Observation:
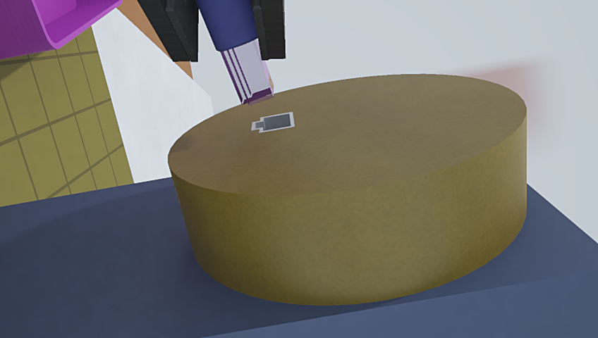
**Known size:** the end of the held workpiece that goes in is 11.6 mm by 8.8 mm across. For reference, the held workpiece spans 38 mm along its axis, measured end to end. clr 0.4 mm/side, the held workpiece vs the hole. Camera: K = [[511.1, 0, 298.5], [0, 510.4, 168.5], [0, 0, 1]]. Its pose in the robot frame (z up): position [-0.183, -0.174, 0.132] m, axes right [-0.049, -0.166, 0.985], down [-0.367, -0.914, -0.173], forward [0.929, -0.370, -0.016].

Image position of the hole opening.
(276, 122)
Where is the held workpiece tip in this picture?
(262, 95)
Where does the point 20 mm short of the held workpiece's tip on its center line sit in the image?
(233, 21)
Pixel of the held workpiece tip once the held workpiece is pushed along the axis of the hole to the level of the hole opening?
(267, 123)
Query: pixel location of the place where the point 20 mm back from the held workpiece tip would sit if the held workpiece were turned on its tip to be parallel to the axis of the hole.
(246, 17)
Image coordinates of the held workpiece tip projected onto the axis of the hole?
(271, 93)
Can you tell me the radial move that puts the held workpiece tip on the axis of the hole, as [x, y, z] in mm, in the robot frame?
[0.3, 0.0, 2.4]
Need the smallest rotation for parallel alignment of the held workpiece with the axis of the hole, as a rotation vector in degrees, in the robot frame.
[10, 0, -2]
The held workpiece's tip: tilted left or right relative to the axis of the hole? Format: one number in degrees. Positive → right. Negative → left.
+10
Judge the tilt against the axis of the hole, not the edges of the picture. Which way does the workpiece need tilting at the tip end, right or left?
Left
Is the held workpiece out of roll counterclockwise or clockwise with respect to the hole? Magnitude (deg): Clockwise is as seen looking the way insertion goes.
clockwise, 2 deg
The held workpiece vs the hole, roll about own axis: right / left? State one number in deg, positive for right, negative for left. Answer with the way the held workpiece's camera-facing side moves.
-2
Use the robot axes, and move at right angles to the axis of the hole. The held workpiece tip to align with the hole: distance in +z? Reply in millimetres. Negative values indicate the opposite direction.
+2.4
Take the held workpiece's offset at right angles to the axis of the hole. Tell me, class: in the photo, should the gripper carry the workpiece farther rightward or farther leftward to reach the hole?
It should carry it farther rightward.
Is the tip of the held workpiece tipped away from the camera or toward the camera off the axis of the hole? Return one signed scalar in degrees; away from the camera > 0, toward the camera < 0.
+2
